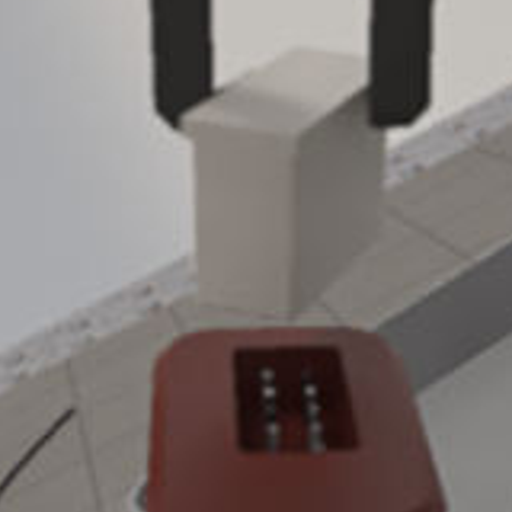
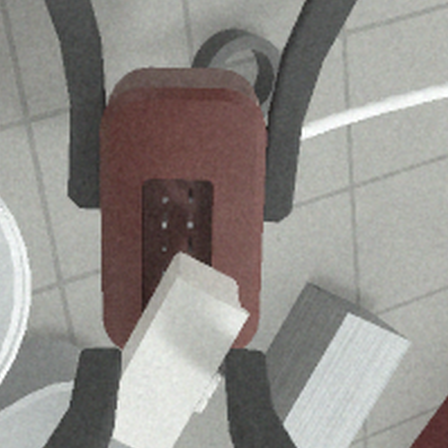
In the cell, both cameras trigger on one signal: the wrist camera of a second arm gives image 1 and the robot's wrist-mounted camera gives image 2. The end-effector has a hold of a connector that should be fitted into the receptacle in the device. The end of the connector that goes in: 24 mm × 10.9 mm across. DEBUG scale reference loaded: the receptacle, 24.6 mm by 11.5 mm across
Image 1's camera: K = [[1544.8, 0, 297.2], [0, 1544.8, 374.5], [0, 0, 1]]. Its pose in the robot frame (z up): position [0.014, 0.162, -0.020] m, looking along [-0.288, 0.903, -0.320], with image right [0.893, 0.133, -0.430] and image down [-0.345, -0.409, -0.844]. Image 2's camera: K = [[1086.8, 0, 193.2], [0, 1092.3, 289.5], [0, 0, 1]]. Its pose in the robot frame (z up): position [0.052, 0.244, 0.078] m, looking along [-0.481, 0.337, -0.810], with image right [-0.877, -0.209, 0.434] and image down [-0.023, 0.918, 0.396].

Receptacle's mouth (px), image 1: (292, 395)
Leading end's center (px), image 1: (292, 267)
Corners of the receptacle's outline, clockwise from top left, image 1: (231, 347), (339, 345), (362, 451), (237, 454)
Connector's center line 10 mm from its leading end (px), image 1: (294, 175)
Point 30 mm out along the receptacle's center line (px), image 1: (293, 96)
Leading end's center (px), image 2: (172, 330)
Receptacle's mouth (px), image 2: (177, 252)
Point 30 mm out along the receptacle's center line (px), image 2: (175, 320)
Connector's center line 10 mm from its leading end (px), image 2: (171, 351)
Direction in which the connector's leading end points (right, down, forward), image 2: [0.00, -0.28, 0.96]
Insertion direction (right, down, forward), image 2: [-0.01, -0.35, 0.94]
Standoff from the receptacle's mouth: 9.8 mm
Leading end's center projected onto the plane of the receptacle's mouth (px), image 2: (173, 307)
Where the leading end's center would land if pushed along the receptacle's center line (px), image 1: (292, 356)
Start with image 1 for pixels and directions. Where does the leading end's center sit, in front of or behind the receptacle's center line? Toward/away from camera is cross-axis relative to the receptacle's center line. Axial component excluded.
Behind
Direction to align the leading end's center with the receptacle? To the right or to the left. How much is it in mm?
0.0 mm
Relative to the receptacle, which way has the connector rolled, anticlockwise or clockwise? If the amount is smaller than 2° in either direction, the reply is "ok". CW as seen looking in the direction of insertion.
Clockwise
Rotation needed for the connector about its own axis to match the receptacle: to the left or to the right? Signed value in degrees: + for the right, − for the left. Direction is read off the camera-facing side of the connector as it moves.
27
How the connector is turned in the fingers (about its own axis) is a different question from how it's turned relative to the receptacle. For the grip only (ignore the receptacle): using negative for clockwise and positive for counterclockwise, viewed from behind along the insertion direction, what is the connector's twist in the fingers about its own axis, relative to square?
-27°
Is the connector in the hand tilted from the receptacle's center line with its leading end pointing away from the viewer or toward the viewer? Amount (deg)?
4° away
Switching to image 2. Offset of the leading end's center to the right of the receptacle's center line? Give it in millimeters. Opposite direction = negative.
-0.4
